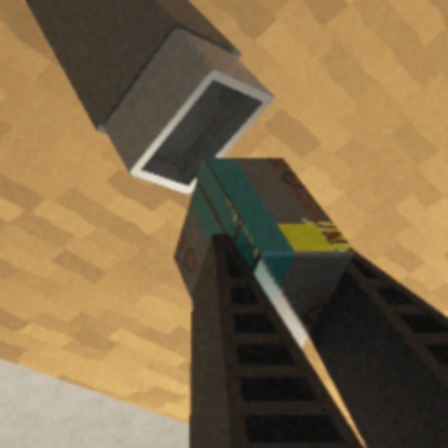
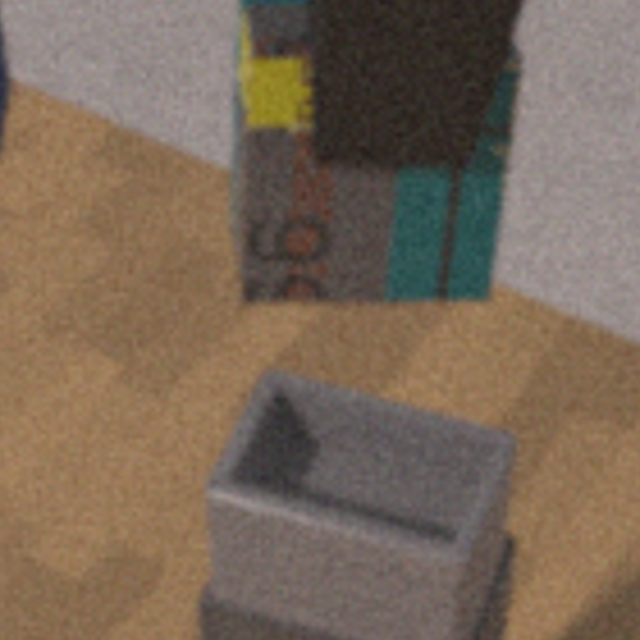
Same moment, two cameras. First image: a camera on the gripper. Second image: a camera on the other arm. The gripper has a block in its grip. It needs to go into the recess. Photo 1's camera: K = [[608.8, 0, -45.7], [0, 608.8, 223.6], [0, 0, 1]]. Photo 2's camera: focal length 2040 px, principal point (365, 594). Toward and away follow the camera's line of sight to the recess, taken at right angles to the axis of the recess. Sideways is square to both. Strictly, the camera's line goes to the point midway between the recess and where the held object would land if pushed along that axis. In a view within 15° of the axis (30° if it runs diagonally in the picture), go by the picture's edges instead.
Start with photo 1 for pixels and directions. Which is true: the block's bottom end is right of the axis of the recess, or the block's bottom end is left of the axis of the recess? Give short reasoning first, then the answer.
Leading end at (223, 208), recess at (199, 137)
Gap along the axis ≈ 26.8 mm
Pushed straight in, it lands at (175, 140)
Its miss has a component of 21.5 px left
Scale that way ≈ 4.16 px/mm
Offset = 21.5 / 4.16 = 5.2 mm
Final answer: Left
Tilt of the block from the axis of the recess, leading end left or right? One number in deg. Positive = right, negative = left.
3
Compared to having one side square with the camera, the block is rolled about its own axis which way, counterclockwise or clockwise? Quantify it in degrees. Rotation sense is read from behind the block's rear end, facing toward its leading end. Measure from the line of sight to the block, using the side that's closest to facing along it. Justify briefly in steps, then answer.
Across its leading end, its midline runs from (189, 208) to (258, 208)
Square to the camera, that would run from (190, 224) to (257, 192)
So it's rolled about 36° clockwise
Final answer: 36 degrees clockwise
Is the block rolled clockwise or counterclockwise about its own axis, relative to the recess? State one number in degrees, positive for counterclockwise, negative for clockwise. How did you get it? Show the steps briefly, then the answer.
Across its leading end, its midline runs from (189, 208) to (258, 208)
Matched to the recess, that would run from (196, 196) to (250, 220)
So it's rolled about 26° counterclockwise
Final answer: 26
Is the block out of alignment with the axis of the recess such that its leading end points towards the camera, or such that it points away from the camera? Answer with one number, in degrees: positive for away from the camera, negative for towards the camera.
9
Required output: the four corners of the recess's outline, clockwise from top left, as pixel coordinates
(213, 79), (263, 102), (188, 186), (139, 169)
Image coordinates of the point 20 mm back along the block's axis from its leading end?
(257, 269)
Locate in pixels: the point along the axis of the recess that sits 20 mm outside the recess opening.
(236, 185)
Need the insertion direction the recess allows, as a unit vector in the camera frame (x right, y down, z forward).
[-0.14, -0.68, 0.72]
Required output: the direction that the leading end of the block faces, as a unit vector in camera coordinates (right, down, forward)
[0.00, -0.63, 0.78]
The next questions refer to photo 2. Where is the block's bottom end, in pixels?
(357, 263)
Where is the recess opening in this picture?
(362, 460)
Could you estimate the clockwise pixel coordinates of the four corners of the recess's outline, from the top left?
(277, 383), (495, 441), (453, 543), (227, 480)
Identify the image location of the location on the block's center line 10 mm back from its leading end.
(363, 188)
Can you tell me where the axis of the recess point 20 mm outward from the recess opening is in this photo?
(365, 345)
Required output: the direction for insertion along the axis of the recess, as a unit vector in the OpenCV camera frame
[-0.02, 0.62, 0.79]
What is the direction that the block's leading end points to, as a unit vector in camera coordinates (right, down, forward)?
[-0.08, 0.72, 0.68]
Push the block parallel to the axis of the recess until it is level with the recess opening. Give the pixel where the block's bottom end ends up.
(353, 422)
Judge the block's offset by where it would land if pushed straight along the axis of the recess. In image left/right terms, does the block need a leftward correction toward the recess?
No
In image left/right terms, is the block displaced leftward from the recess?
Yes
